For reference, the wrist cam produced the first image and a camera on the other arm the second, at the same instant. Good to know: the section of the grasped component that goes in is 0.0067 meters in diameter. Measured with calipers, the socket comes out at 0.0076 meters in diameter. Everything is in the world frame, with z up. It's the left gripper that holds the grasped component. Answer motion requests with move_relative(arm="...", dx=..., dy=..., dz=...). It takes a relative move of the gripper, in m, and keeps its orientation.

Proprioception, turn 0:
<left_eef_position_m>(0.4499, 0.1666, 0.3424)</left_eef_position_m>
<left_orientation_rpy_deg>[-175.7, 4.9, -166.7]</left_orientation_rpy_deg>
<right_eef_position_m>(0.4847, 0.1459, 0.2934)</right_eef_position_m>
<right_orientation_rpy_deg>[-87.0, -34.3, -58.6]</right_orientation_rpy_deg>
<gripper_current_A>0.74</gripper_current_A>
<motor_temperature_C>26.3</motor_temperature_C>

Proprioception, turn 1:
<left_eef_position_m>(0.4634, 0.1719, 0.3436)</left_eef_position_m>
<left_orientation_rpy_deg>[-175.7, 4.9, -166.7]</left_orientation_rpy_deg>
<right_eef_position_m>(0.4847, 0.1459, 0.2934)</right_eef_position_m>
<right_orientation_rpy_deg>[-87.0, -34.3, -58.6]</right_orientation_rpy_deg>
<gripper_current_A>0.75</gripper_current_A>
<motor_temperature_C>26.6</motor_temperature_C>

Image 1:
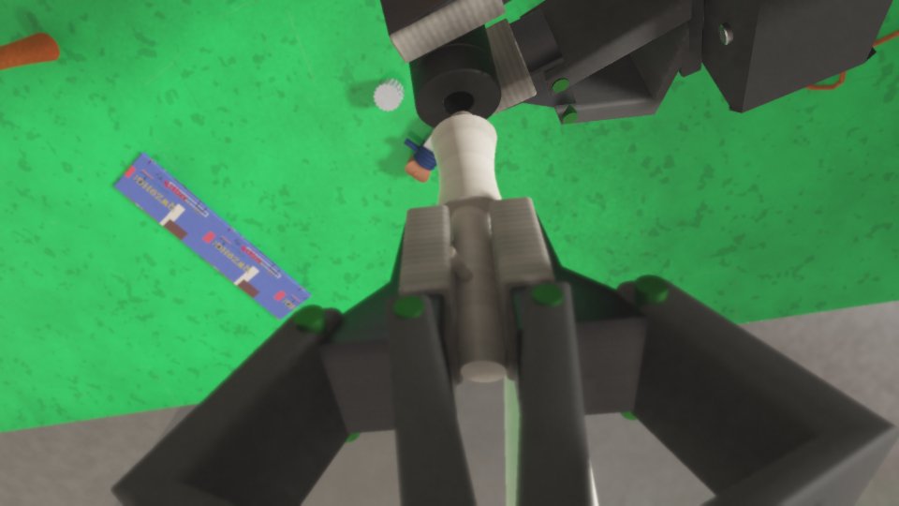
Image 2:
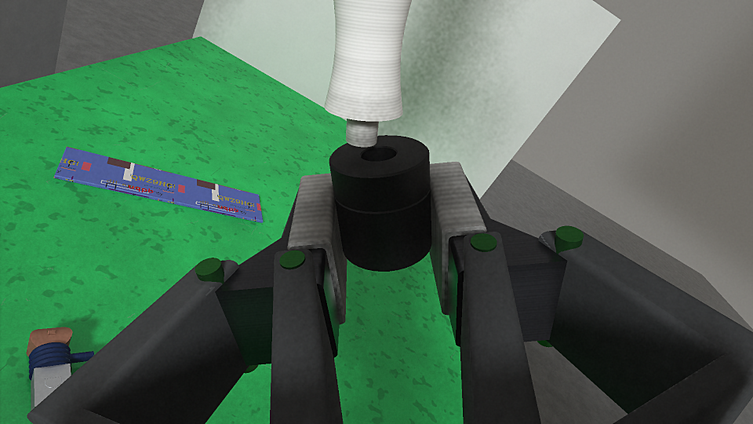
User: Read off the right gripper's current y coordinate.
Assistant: 0.1459
